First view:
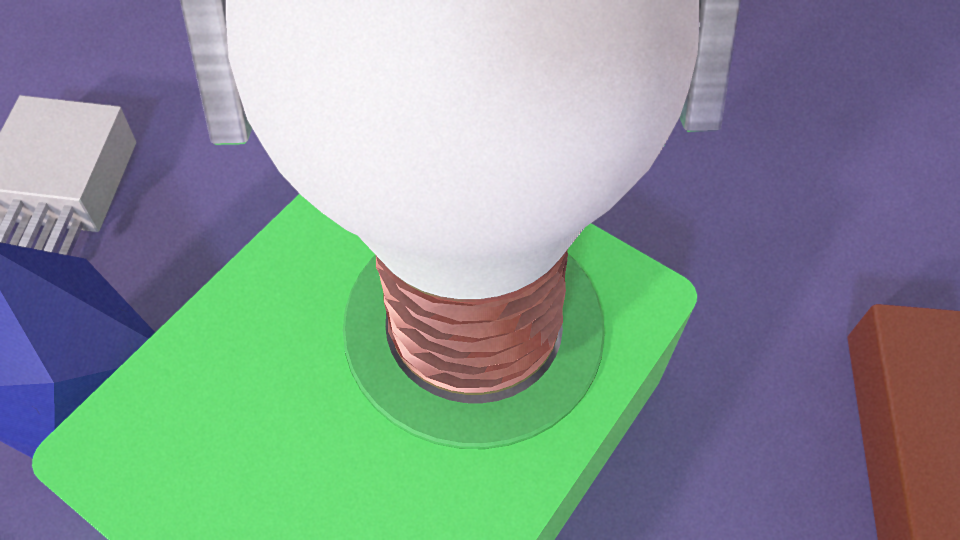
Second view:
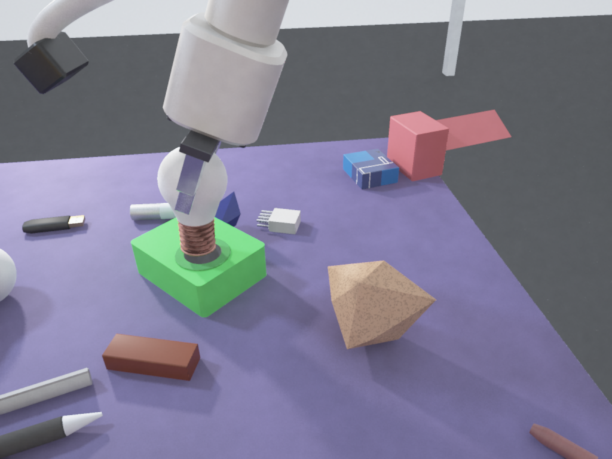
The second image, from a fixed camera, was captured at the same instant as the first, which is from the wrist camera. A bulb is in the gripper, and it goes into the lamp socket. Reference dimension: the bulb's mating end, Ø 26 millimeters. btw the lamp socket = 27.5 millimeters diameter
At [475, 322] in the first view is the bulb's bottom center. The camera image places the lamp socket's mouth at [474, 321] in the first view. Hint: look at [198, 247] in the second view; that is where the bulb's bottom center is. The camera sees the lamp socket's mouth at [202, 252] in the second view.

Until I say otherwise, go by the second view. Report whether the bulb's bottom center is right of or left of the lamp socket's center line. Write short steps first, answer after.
Bottom at [198, 247], lamp socket at [202, 252]
Gap along the axis ≈ 4.6 mm
Pushed straight in, it lands at [199, 252]
Its miss has a component of 3.5 px left
Scale that way ≈ 1.39 px/mm
Offset = 3.5 / 1.39 = 2.5 mm
So: left
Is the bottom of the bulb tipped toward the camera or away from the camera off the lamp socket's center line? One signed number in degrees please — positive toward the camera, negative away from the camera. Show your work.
Bottom at [198, 247]
30 mm back along its center line: [195, 211]
If it were straight, that would be at [192, 212]
The difference has a component of 0.5 px away from the camera
At about 0.74 px/mm, that's 0.5 / 0.74 = 0.7 mm
Its tail end leans asin(0.7 / 30) = 1° that way, so its bottom points toward the camera
So: 1
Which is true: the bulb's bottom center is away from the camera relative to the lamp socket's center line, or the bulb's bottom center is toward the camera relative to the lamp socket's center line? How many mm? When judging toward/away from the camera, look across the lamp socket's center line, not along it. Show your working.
The second view: bottom at [198, 247], lamp socket at [202, 252]
The first view: bottom at [475, 322], lamp socket at [474, 321]
Let g be the gap along the axis, d the offset away from the second view's camera, and s the offset to the right in the second view
s ≈ -2.5 mm
In the second view it looks 4.3 mm out along the axis: 0.81 g + 0.58 d = 4.3
In the first view it looks 0.1 mm across the axis (right is positive): -0.92 d - 0.38 s = 0.1
Solving: g = 4.6 mm, d = 0.9 mm
So: 0.9 mm away
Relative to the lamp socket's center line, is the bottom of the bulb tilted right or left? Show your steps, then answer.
Bottom at [198, 247]
30 mm back along its center line: [195, 211]
If it were straight, that would be at [192, 212]
The difference has a component of 2.9 px right
At about 1.47 px/mm, that's 2.9 / 1.47 = 2.0 mm
Its tail end leans asin(2.0 / 30) = 4° that way, so its bottom points left
So: left
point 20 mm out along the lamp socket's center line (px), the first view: [477, 250]
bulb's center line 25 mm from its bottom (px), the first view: [470, 217]
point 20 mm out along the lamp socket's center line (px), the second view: [199, 230]
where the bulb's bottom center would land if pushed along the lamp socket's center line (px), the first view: [474, 336]
